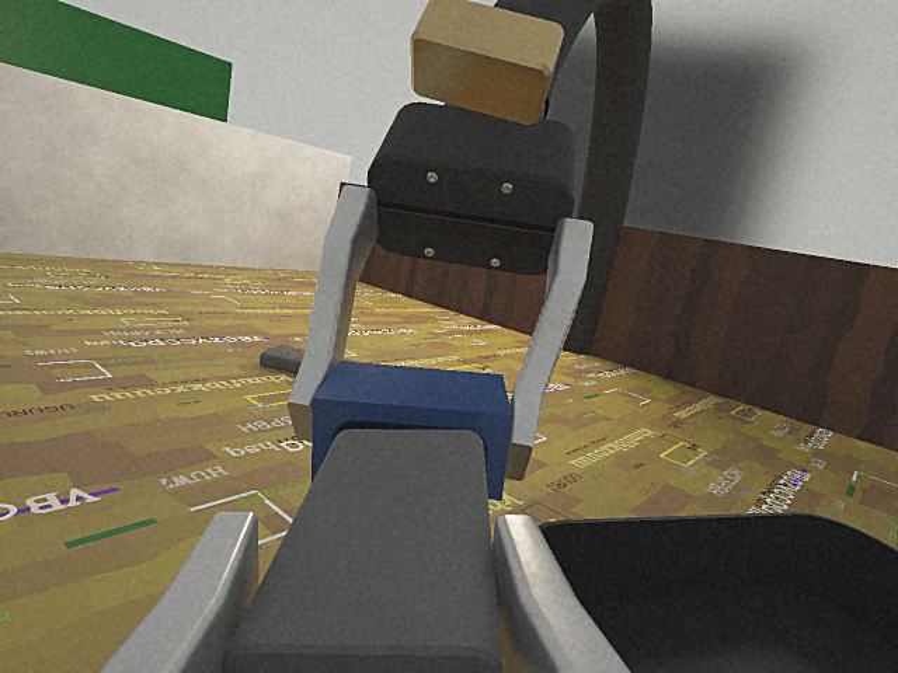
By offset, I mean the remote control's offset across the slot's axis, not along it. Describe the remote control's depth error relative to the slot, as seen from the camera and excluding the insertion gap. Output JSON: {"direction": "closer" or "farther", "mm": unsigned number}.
{"direction": "closer", "mm": 4}
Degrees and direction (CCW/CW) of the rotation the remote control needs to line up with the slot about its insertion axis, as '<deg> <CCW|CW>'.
4.9 CW
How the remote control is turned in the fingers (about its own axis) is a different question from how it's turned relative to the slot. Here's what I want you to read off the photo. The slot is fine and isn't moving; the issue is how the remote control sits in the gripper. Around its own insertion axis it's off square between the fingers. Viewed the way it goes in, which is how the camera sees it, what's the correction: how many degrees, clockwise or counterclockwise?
4.7 degrees clockwise
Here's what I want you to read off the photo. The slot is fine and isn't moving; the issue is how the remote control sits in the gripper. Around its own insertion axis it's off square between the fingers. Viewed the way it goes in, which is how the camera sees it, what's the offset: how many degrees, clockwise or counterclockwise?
4.7 degrees counterclockwise
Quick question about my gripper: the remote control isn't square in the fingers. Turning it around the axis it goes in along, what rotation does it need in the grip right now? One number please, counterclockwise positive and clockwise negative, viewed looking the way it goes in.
-4.7°
